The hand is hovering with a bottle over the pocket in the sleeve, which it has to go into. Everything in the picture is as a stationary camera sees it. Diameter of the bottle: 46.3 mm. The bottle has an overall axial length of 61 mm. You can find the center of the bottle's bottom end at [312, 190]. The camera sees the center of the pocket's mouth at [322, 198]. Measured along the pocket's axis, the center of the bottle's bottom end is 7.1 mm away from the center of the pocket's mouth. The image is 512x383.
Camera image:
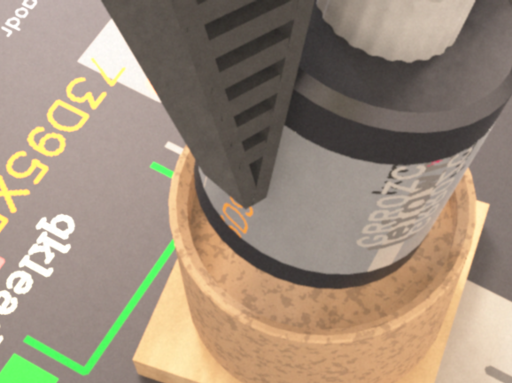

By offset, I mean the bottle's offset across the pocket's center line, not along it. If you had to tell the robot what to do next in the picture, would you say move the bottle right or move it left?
I'd say move it right.

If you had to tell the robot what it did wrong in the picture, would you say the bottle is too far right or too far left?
I'd say it's too far left.

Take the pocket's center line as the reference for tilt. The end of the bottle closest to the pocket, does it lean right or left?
It leans left.

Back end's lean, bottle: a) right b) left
a

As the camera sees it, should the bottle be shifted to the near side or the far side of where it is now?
the far side

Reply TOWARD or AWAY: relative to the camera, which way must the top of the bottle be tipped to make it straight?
TOWARD

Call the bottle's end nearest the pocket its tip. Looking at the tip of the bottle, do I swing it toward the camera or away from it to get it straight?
Away

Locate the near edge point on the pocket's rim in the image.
[316, 325]

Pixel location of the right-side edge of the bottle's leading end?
[417, 209]

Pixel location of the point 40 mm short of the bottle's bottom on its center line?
[371, 45]

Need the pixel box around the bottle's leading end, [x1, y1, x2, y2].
[202, 105, 416, 284]

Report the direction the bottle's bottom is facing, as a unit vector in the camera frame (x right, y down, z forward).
[-0.23, 0.52, 0.82]

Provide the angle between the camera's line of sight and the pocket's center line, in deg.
29°

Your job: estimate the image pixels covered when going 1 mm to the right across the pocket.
5.0

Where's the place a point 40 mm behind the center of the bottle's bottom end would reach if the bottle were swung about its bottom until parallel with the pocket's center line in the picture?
[317, 65]

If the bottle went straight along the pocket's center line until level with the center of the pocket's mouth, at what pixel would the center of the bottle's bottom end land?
[311, 207]

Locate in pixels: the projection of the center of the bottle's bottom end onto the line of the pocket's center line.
[324, 180]

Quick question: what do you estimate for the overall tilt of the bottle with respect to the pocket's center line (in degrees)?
14°
